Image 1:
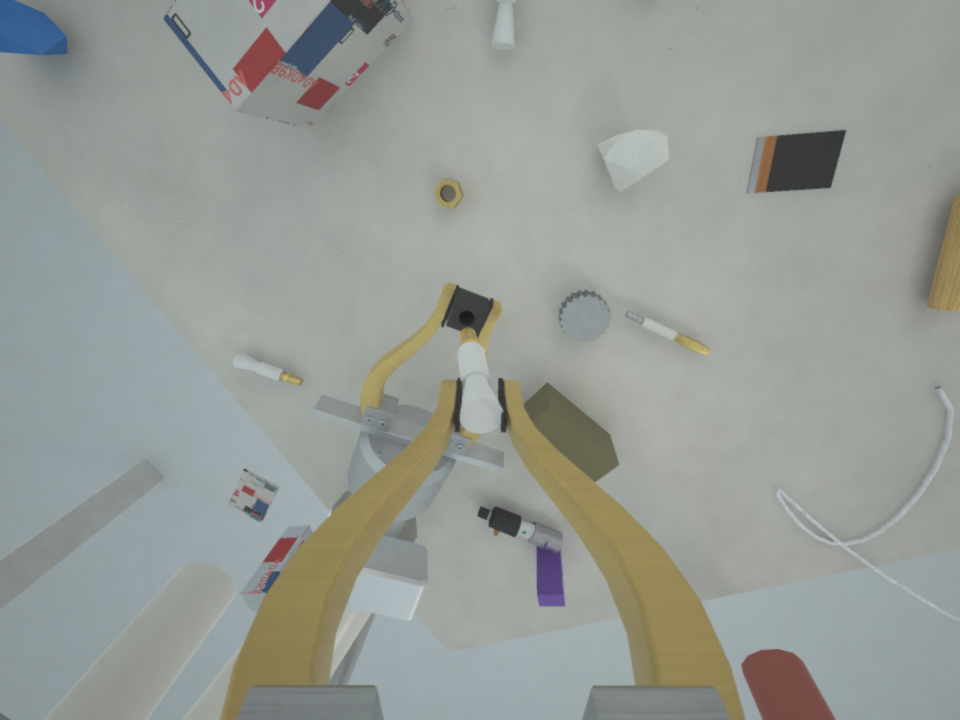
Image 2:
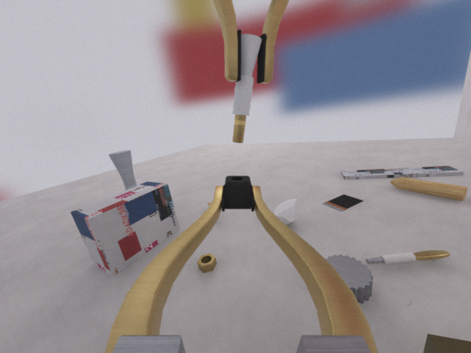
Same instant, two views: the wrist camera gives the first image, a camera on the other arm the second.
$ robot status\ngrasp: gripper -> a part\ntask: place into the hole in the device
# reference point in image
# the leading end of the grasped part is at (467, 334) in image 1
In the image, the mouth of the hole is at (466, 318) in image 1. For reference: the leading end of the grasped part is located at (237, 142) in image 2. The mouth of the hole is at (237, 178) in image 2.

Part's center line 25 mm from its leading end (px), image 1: (473, 365)
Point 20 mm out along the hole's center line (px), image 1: (465, 335)
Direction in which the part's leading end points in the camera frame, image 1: [-0.10, -0.50, 0.86]
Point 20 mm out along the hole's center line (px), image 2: (237, 147)
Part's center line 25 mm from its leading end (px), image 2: (242, 99)
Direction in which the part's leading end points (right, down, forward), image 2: [-0.11, 0.94, 0.32]
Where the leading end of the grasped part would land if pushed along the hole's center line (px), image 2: (237, 177)
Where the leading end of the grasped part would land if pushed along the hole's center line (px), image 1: (468, 314)

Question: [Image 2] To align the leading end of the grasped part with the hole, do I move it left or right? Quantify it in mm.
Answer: 0 mm

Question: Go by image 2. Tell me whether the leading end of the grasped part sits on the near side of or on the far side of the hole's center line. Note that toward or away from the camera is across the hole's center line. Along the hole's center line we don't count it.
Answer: Far side

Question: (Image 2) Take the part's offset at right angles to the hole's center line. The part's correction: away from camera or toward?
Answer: Toward the camera.

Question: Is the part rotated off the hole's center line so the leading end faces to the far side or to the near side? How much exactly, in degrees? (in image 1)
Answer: 2 degrees to the near side

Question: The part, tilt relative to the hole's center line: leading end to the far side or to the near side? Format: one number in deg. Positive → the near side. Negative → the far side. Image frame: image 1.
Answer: 2
